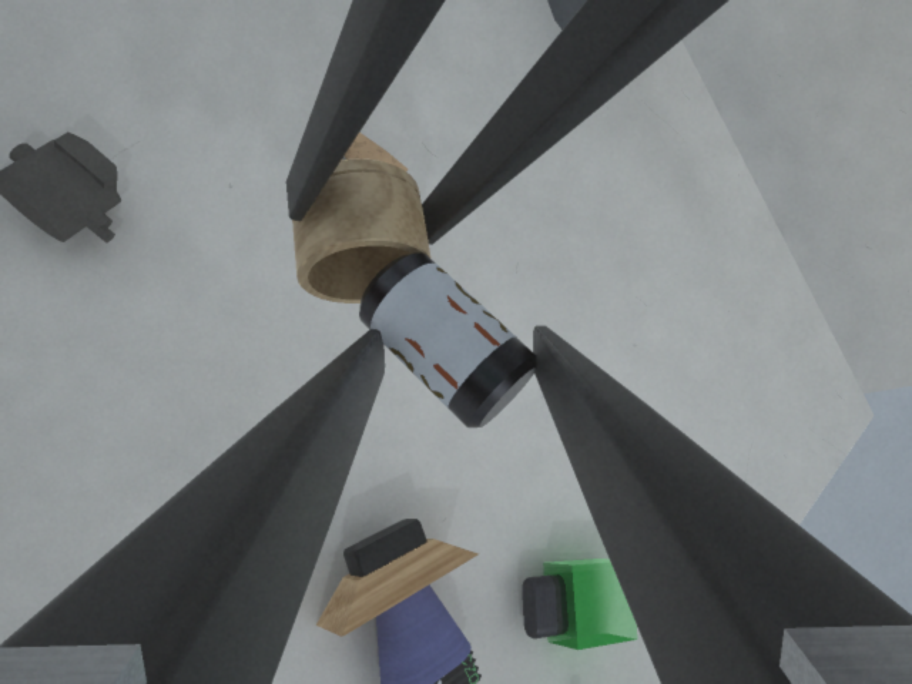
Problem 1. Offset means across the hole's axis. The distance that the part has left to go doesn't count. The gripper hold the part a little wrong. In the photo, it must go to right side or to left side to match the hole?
Left side
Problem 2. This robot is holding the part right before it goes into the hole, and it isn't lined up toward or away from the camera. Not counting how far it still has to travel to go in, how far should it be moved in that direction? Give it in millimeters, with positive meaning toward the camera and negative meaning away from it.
-5 mm
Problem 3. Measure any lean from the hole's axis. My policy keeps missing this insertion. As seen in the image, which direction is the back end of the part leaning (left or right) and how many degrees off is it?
Right, 35 degrees
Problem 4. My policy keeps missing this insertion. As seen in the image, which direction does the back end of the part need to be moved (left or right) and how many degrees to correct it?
Left, 35 degrees
